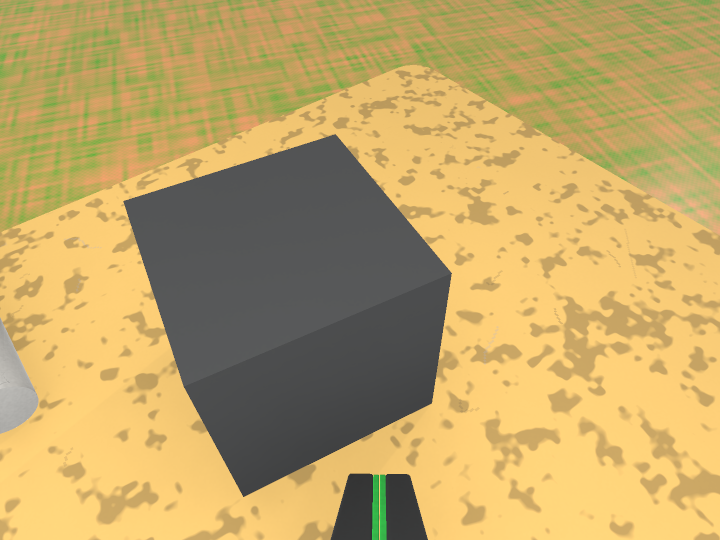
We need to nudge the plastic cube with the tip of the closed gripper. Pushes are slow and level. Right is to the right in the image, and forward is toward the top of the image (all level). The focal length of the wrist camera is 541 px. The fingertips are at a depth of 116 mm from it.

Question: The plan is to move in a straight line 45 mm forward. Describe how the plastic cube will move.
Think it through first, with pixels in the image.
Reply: The push goes from [379, 511] to [375, 335].
In the image, it goes mostly up.
The center of mass is at [290, 310]. Projected to the push's height, it's at [298, 350].
The push's line passes right of the center of mass.
Pushing up, right of the center of mass, turns it counterclockwise.
Answer: It slides, and turns counterclockwise by about 35° (seen from above).

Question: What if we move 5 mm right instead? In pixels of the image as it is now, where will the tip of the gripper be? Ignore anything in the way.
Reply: [404, 512]

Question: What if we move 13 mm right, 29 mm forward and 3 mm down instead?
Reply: [428, 396]

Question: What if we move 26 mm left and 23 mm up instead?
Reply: [236, 469]
